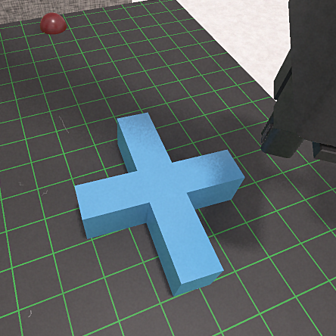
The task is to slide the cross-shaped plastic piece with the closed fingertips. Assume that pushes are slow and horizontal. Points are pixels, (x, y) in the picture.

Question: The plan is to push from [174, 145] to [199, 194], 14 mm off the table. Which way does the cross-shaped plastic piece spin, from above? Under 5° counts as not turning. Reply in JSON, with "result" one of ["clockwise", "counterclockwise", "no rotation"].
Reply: {"result": "clockwise"}

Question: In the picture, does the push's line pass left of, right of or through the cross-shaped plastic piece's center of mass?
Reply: Right of it

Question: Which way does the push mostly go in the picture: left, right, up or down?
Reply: down
